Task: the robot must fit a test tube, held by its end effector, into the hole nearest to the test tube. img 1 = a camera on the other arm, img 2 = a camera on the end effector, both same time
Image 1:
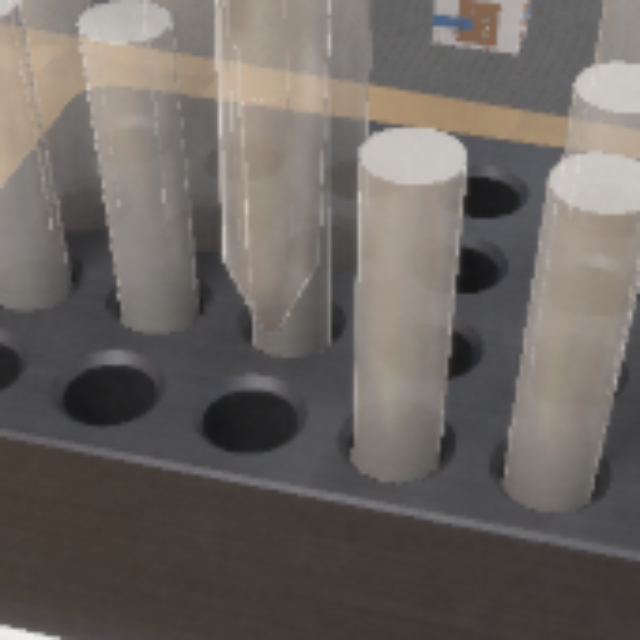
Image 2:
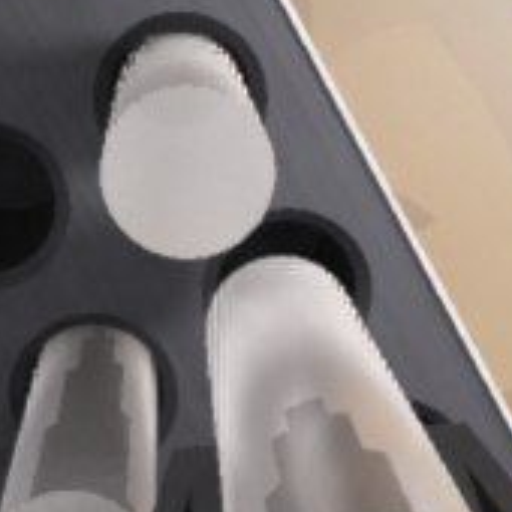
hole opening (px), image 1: (249, 413)
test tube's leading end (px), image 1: (270, 323)
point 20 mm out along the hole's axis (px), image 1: (244, 332)
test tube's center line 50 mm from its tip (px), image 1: (272, 68)
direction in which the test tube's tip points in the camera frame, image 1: [-0.04, 0.63, 0.77]
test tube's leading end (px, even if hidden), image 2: (272, 305)
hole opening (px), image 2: (287, 292)
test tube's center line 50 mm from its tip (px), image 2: (304, 406)
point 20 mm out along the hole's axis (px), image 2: (299, 329)
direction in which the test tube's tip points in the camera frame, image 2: [-0.01, -0.12, 0.99]
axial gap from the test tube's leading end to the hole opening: 22.1 mm
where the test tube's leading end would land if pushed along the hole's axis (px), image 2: (262, 266)
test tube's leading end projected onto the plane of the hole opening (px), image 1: (274, 413)
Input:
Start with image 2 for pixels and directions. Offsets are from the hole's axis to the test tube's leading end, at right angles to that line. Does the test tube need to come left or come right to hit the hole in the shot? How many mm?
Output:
Right, 3.4 mm
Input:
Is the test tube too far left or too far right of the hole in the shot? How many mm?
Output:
Left, 3.4 mm
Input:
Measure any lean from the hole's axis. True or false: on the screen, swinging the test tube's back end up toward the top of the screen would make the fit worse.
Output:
True
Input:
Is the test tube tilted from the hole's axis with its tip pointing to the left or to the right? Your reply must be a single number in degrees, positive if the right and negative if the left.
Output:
0.4
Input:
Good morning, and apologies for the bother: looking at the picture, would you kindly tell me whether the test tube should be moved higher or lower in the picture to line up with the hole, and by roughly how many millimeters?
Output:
Lower, by 3.5 mm
